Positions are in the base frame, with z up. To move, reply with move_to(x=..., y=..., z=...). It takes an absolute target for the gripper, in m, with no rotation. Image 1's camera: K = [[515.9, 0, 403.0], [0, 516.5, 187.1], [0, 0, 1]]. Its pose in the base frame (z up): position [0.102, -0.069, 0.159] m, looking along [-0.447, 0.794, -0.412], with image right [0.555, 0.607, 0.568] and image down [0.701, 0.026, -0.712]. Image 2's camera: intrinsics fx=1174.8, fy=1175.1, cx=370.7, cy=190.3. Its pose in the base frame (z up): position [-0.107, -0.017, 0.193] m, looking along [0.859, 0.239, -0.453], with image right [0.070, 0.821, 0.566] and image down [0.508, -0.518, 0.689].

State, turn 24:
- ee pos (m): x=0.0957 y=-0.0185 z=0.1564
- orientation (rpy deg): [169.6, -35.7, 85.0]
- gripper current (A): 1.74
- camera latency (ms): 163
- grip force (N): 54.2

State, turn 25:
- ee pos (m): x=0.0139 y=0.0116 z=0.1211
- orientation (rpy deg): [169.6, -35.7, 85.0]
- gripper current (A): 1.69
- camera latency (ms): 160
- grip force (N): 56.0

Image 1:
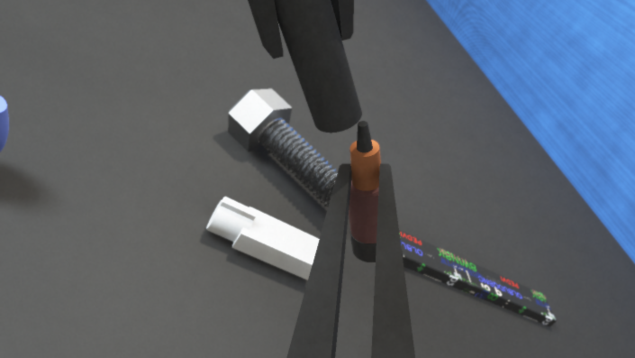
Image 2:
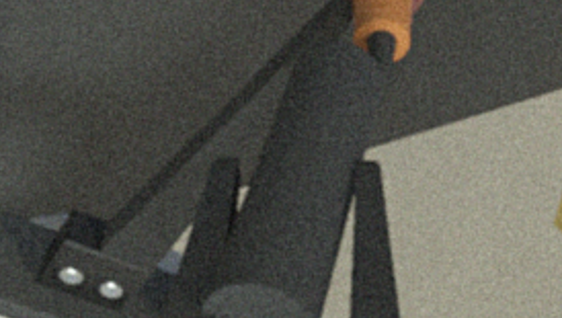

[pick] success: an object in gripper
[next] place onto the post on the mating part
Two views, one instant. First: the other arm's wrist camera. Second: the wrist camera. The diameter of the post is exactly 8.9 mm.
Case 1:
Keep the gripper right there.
move_to(x=0.0139, y=0.0116, z=0.1211)

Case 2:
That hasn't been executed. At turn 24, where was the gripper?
x=0.0957 y=-0.0185 z=0.1564
